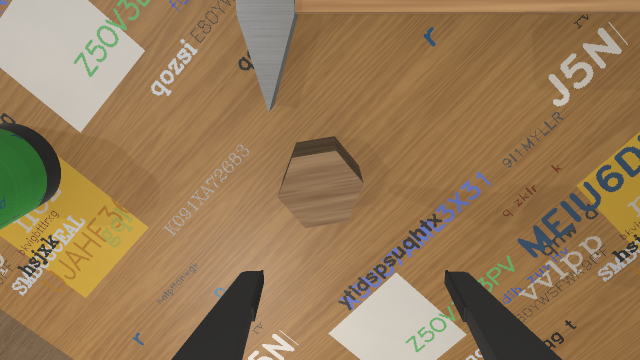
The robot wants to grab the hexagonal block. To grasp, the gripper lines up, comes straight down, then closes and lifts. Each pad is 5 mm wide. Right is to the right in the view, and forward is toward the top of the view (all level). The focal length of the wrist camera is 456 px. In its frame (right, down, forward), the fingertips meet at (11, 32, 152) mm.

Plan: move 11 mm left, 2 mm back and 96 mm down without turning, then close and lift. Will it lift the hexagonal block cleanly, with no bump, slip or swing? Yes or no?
Yes
